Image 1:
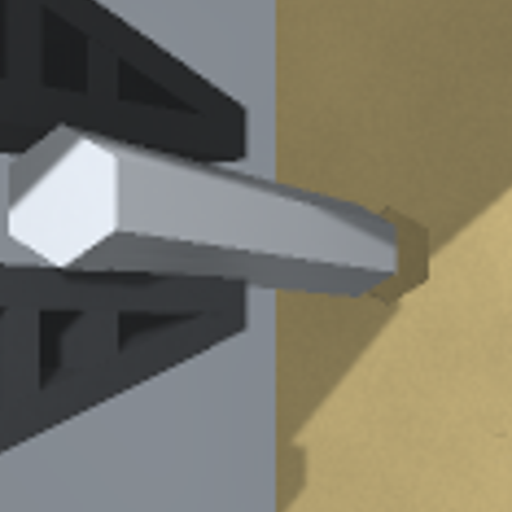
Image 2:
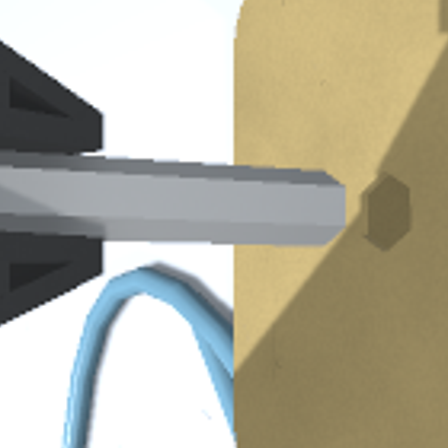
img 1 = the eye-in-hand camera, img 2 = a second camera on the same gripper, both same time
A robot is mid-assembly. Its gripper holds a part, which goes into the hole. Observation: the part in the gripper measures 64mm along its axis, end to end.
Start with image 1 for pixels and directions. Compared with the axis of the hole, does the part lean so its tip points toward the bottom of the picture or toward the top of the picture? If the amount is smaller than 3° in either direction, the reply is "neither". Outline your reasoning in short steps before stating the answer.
Tip at (357, 250)
50 mm back along its center line: (148, 212)
If it were straight, that would be at (147, 211)
The difference has a component of 0.2 px toward the bottom of the picture
At about 12.05 px/mm, that's 0.2 / 12.05 = 0.0 mm
Its tail end leans asin(0.0 / 50) = 0° that way
Answer: neither
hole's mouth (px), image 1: (388, 255)
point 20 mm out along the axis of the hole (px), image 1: (328, 244)
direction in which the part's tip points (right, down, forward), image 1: [0.44, 0.01, 0.90]
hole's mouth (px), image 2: (384, 212)
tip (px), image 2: (324, 208)
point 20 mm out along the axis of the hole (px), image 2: (270, 206)
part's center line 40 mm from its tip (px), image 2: (64, 196)
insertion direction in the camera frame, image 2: [0.90, 0.01, 0.44]
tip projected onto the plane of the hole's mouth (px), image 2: (384, 211)
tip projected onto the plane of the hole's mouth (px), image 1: (389, 256)
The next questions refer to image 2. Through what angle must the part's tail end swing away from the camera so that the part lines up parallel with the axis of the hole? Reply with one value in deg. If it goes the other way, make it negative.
0
